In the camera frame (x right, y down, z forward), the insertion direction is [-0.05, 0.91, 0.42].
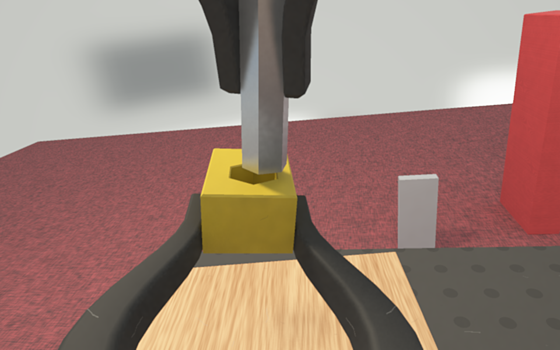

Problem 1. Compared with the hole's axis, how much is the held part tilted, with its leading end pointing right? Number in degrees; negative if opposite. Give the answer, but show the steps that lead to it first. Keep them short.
Leading end at (264, 165)
30 mm back along its center line: (265, 74)
If it were straight, that would be at (268, 75)
The difference has a component of 2.8 px left
At about 3.28 px/mm, that's 2.8 / 3.28 = 0.9 mm
Its rear end leans asin(0.9 / 30) = 2° that way, so its leading end points right
=> 2

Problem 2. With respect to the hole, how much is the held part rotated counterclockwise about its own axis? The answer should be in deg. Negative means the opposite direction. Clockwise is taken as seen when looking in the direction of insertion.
-17

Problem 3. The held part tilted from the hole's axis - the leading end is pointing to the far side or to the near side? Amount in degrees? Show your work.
Leading end at (264, 165)
30 mm back along its center line: (265, 74)
If it were straight, that would be at (268, 75)
The difference has a component of 0.3 px to the far side
At about 0.57 px/mm, that's 0.3 / 0.57 = 0.5 mm
Its rear end leans asin(0.5 / 30) = 1° that way, so its leading end points to the near side
=> 1° to the near side

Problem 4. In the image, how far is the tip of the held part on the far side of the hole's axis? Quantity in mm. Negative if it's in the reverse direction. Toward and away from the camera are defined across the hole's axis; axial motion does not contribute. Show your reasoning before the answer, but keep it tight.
Leading end at (264, 165), hole at (253, 172)
Gap along the axis ≈ 3.3 mm
Pushed straight in, it lands at (264, 174)
Its miss has a component of 1.5 px to the near side
Scale that way ≈ 1.22 px/mm
Offset = 1.5 / 1.22 = 1.2 mm
=> -1.2
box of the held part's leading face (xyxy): [243, 157, 286, 174]
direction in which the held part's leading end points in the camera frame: [-0.02, 0.91, 0.40]
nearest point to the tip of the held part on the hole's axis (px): (253, 163)
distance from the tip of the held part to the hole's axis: 4.0 mm
